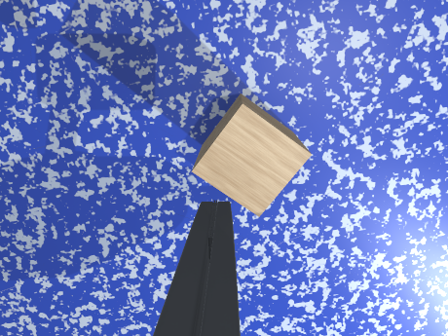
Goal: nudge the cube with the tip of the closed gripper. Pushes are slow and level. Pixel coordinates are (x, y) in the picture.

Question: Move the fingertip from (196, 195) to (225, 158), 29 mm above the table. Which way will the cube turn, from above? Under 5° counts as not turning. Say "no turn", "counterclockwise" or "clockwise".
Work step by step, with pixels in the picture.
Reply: In the picture, it goes mostly up.
The center of mass is at (249, 149).
The push's line passes left of the center of mass.
Pushing up, left of the center of mass, turns it clockwise.
Answer: clockwise
